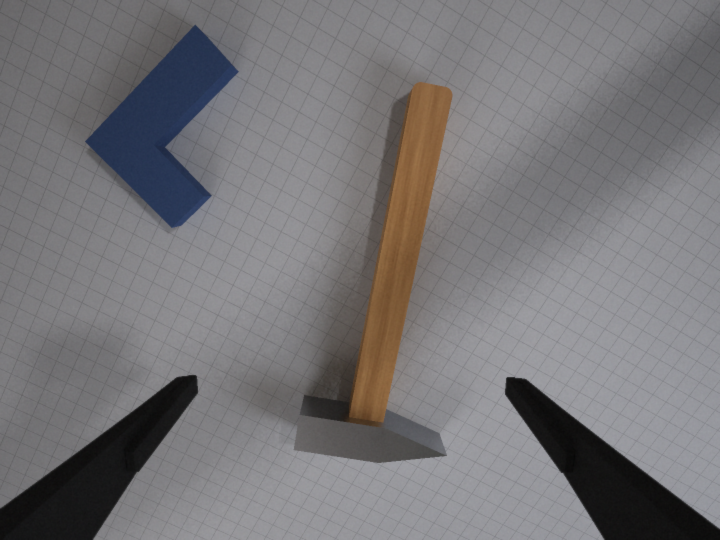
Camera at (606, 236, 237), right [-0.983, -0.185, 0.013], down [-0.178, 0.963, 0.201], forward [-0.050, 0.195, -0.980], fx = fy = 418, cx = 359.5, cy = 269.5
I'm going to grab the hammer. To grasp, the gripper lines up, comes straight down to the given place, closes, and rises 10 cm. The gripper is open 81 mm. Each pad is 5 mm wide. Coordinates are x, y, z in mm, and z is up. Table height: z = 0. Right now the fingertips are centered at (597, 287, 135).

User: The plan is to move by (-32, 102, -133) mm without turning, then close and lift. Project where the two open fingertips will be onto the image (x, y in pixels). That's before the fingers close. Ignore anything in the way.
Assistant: (308, 441) and (438, 441)

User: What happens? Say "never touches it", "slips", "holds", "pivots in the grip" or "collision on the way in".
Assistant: slips
